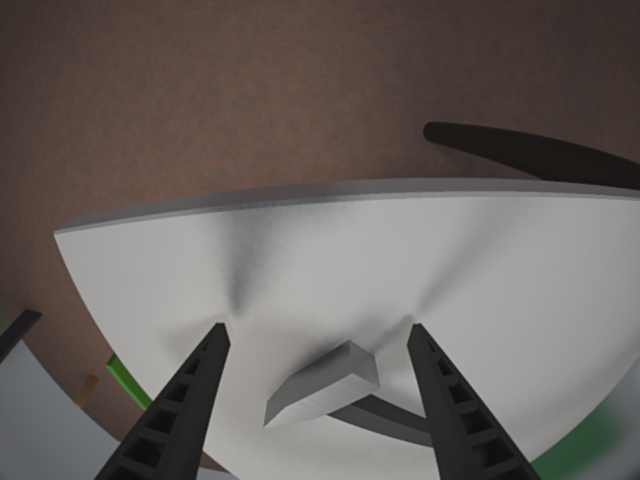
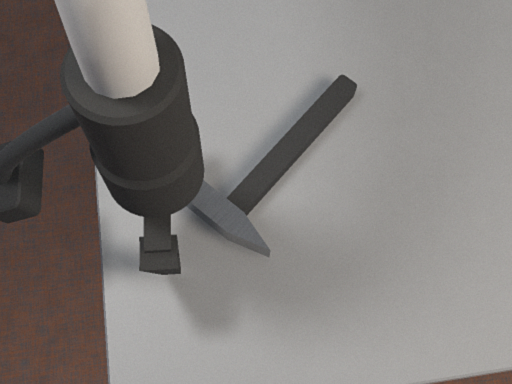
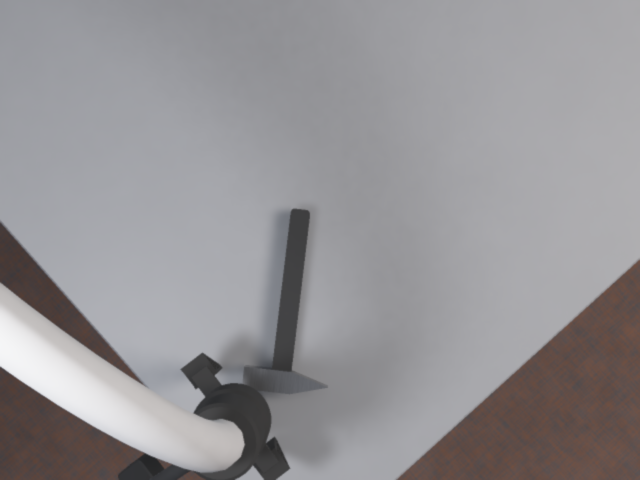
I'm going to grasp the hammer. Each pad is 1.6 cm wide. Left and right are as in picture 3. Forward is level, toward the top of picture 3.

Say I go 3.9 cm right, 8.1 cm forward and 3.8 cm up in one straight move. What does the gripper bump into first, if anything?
Nothing
